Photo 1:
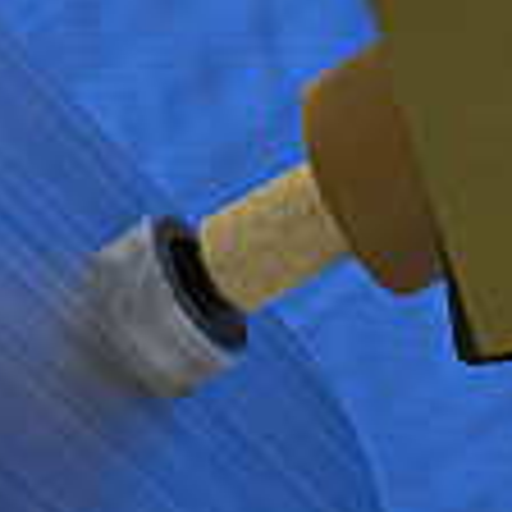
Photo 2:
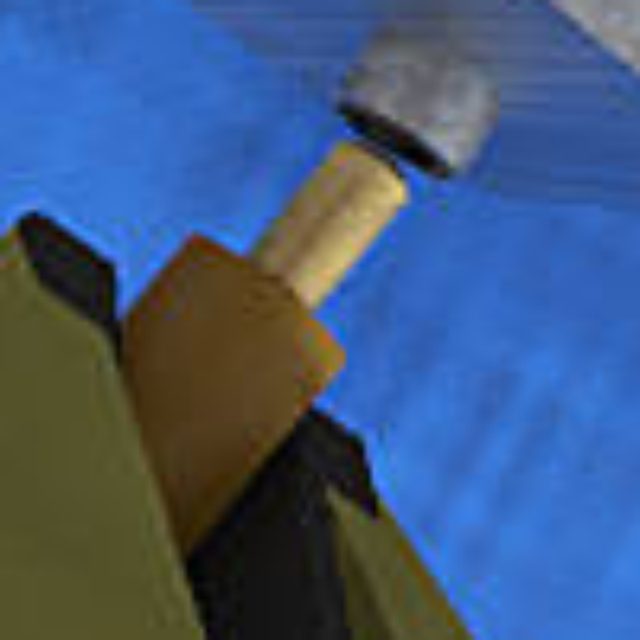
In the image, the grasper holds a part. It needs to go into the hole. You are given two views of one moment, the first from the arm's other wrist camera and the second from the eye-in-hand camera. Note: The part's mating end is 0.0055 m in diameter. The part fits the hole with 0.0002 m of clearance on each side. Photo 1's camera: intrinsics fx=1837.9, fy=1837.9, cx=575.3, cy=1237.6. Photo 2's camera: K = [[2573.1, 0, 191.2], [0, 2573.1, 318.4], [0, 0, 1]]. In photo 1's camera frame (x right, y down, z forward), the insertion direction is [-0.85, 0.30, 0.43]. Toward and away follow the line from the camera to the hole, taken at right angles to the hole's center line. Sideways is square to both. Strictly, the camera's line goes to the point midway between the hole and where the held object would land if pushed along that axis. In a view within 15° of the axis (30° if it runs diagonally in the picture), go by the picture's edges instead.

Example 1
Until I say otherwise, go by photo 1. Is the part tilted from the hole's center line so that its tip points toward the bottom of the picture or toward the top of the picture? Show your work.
Tip at [219, 271]
10 mm back along its center line: [352, 197]
If it were straight, that would be at [351, 181]
The difference has a component of 13.8 px toward the bottom of the picture
At about 19.57 px/mm, that's 13.8 / 19.57 = 0.7 mm
Its tail end leans asin(0.7 / 10) = 4° that way, so its tip points toward the top of the picture
Answer: up

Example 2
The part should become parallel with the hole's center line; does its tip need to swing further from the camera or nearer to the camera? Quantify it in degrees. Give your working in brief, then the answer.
If it were straight, the part would be seen about 68° from end-on
It's seen about 62° from end-on
Its tail end leans 68 - 62 = 6° nearer to the camera, so its tip points further from the camera
Answer: nearer, 6°
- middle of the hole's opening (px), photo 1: [202, 284]
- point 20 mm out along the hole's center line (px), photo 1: [473, 99]
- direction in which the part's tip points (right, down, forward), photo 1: [-0.86, 0.18, 0.47]
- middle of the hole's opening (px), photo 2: [394, 141]
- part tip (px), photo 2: [381, 160]
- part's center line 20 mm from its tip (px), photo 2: [171, 415]
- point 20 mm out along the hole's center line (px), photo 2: [216, 419]
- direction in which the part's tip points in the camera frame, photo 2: [0.63, -0.76, 0.16]
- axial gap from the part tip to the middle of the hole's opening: 1.5 mm
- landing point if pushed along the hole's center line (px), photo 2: [394, 140]
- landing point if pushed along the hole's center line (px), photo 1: [200, 283]
